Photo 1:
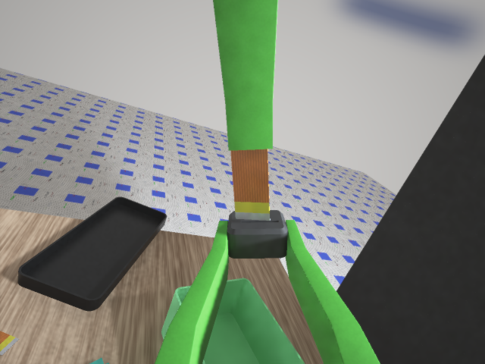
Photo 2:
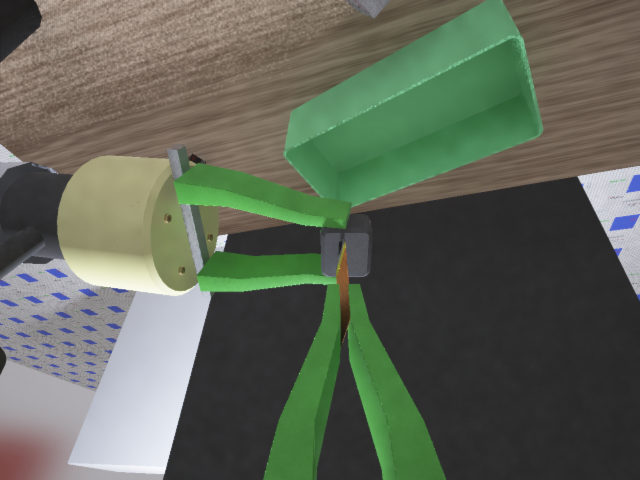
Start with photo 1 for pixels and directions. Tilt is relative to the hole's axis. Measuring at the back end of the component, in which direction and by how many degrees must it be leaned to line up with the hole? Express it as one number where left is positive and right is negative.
-2°
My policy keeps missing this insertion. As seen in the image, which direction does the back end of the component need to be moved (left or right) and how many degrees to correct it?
Right, 2 degrees
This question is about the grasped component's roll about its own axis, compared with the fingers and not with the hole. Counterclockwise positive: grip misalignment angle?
-13°
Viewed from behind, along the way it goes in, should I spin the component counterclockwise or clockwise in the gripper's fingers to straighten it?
counterclockwise
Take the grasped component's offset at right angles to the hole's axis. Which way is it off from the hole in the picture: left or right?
Left
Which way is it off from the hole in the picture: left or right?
Left
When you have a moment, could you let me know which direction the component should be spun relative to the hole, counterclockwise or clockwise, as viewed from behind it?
Counterclockwise
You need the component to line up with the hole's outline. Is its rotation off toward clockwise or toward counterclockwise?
It's off toward clockwise.
